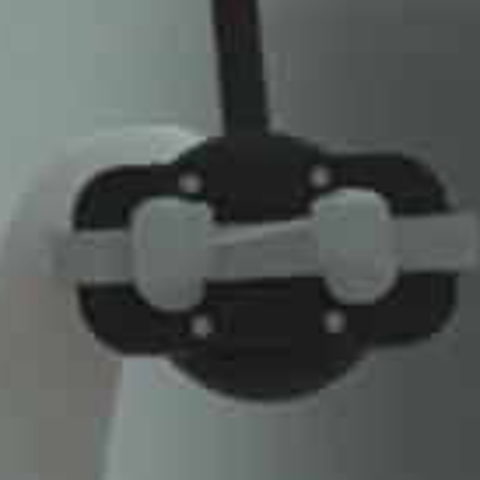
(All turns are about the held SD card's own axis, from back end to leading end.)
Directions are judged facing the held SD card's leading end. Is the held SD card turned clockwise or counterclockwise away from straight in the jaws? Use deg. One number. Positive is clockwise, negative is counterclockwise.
-8

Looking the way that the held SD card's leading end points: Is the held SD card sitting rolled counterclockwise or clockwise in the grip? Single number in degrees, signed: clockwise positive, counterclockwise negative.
8

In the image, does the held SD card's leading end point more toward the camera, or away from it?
toward
